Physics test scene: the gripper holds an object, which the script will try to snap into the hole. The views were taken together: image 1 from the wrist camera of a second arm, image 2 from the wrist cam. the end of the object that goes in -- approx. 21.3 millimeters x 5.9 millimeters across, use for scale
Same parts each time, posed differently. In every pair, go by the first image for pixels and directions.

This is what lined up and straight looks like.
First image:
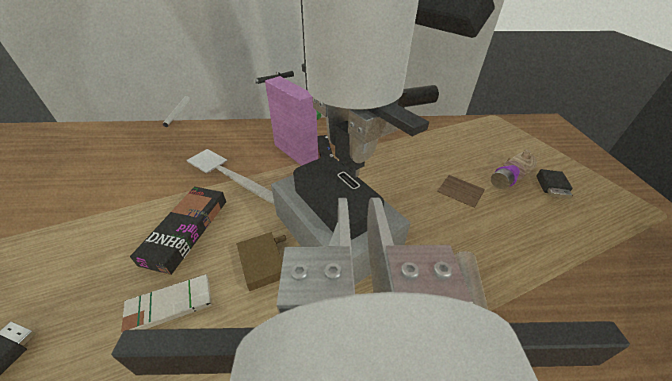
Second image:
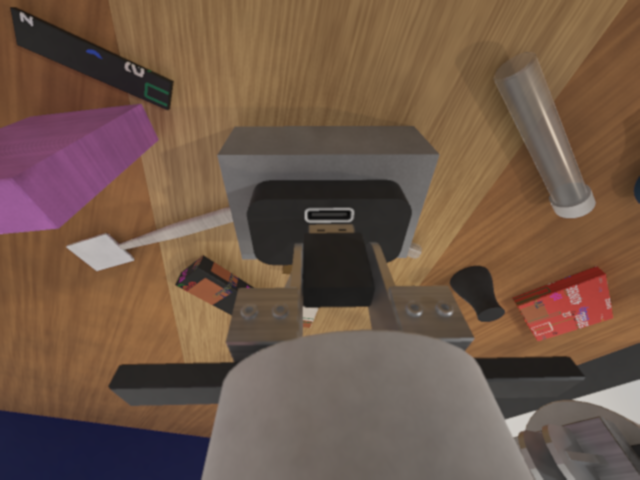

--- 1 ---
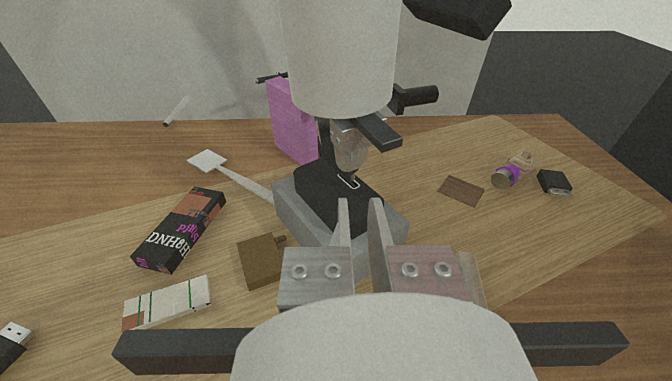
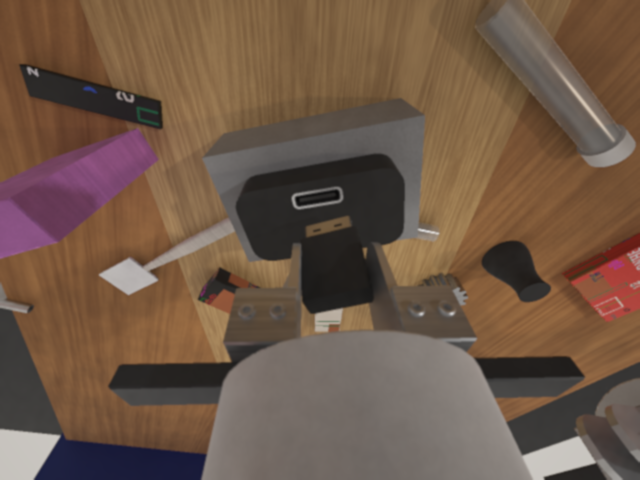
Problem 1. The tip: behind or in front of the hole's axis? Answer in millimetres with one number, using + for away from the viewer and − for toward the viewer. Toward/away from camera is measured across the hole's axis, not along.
-7.4

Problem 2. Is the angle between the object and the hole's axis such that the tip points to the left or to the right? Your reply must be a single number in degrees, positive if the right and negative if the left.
8

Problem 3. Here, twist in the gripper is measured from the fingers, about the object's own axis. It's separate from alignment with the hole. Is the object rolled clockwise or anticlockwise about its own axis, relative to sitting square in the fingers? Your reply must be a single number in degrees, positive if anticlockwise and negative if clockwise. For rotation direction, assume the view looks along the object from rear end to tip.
17

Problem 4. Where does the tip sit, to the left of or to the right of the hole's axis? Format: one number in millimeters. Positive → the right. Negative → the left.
-4.0

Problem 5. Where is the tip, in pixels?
[343, 174]

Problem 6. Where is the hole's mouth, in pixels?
[348, 180]

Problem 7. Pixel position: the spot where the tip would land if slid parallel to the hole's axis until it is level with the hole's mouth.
[343, 185]

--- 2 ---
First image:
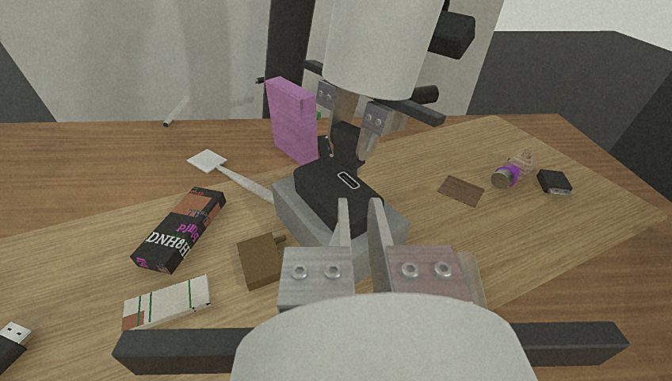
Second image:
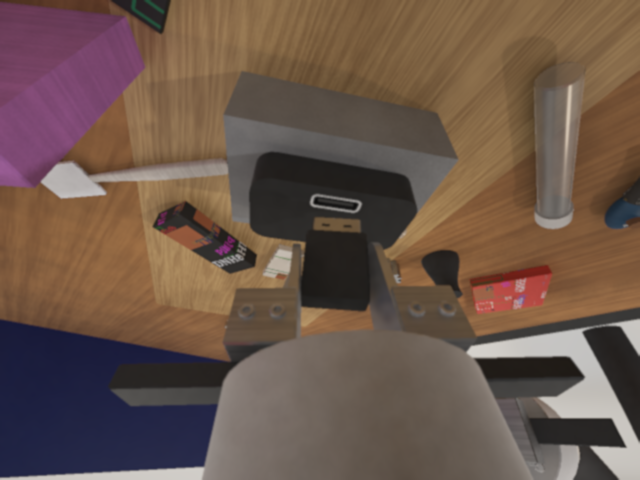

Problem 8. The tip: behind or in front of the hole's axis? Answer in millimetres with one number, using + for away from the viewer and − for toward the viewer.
0.1

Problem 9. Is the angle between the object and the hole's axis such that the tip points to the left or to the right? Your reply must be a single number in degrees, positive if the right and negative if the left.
2

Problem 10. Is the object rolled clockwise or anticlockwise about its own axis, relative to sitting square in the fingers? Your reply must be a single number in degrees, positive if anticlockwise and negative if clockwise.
0

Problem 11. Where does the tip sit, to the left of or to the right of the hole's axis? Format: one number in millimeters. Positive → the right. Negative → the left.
0.1

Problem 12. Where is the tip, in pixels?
[349, 169]

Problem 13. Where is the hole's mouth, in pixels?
[348, 180]

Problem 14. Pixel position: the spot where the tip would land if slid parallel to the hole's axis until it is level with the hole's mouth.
[348, 180]

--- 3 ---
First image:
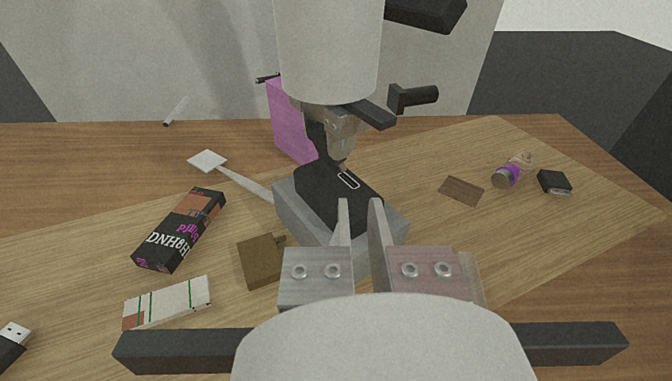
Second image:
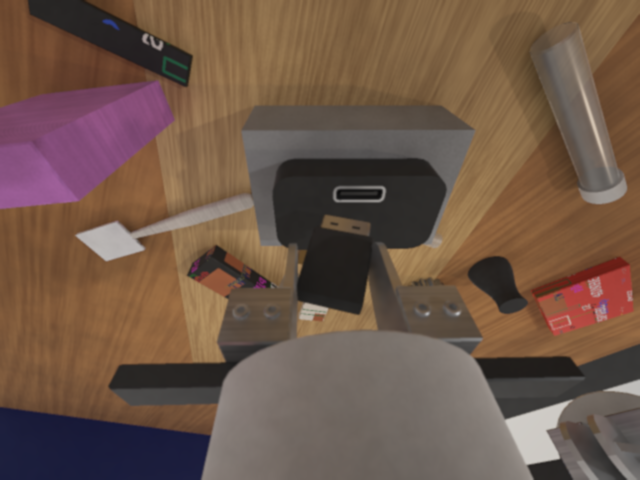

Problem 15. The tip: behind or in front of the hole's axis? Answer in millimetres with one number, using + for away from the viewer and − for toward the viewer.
1.1

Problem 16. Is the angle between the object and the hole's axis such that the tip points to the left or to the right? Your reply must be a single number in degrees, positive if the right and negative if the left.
22

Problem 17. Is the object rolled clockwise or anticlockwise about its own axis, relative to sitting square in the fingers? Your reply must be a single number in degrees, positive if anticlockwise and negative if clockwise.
2

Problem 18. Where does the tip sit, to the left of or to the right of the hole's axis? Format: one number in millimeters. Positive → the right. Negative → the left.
-9.6

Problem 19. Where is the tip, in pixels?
[337, 167]

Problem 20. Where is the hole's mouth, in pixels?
[348, 180]

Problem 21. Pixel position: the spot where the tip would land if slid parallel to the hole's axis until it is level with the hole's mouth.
[337, 178]

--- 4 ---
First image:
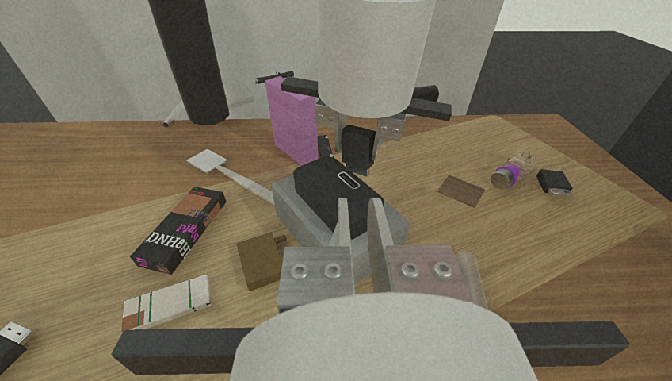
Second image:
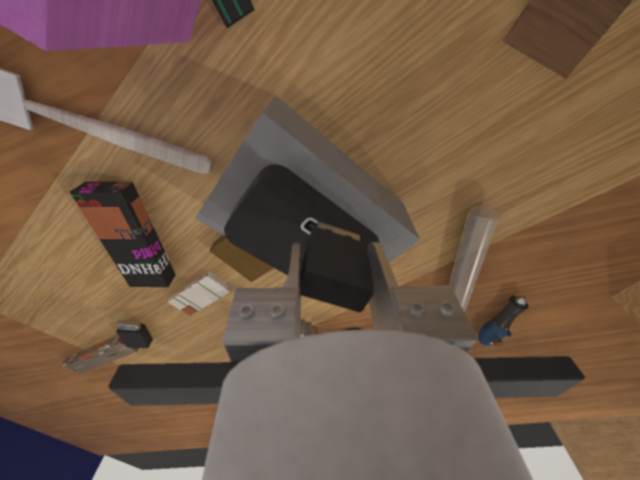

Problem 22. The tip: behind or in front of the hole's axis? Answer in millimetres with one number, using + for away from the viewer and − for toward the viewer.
4.3

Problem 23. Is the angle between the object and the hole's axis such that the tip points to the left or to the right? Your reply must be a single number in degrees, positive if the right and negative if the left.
3

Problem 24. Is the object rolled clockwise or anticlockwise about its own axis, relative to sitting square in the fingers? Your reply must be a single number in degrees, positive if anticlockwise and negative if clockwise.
-18

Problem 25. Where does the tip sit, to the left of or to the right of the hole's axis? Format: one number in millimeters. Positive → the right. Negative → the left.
7.1

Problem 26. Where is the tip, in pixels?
[357, 171]

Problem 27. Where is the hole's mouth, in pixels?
[348, 180]

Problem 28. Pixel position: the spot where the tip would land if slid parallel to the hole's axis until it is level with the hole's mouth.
[357, 177]
